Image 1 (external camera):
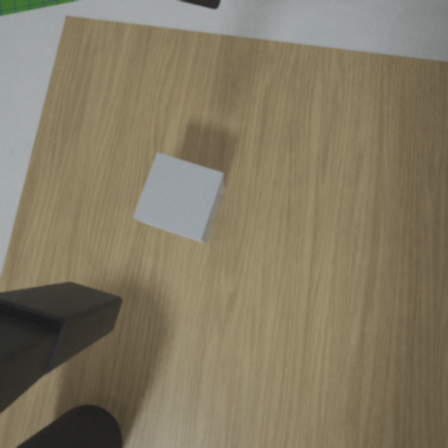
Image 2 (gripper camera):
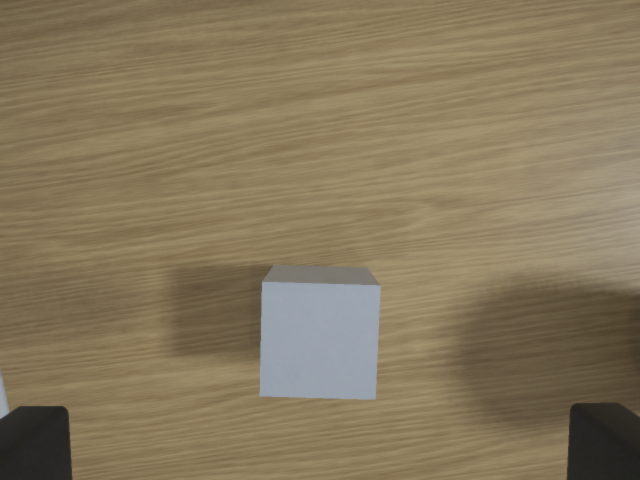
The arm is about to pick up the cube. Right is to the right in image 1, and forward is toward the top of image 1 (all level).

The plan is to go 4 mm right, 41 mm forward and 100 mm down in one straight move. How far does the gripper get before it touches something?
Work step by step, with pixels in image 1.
Path of the gripper's tip: [147, 136] to [198, 147]
Height above the table: 124 mm to 24 mm
After 87 mm, a finger hits the cube at [182, 220].
Answer: About 87 mm
